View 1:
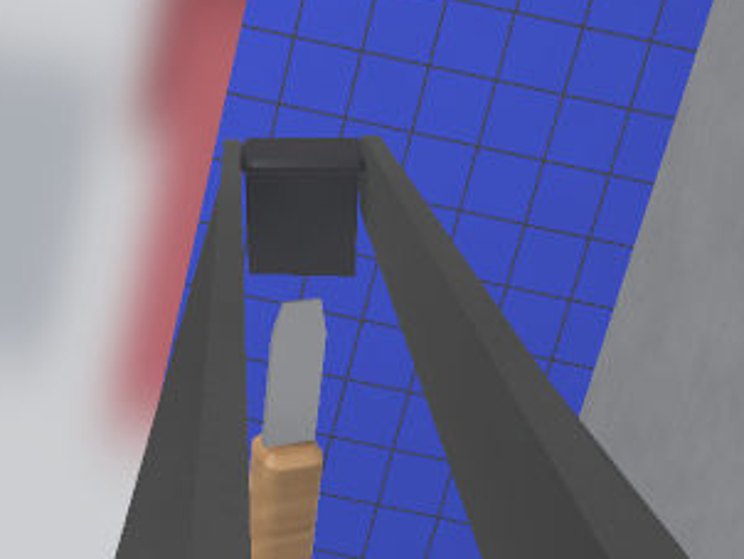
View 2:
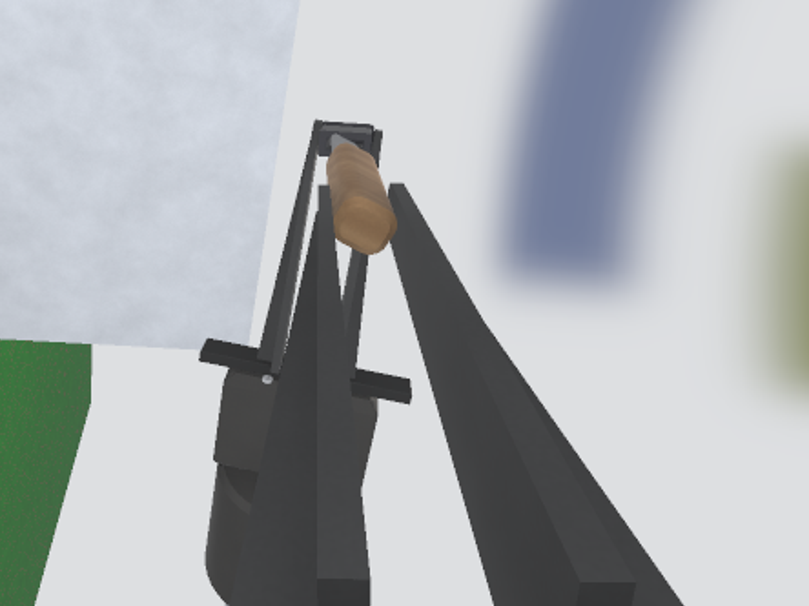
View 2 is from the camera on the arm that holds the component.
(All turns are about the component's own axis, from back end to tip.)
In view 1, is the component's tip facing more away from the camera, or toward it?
Toward
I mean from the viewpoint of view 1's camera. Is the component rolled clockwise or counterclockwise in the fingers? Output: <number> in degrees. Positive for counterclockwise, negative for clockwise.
30
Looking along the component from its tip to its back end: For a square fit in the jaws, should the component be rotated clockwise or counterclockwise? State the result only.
Clockwise
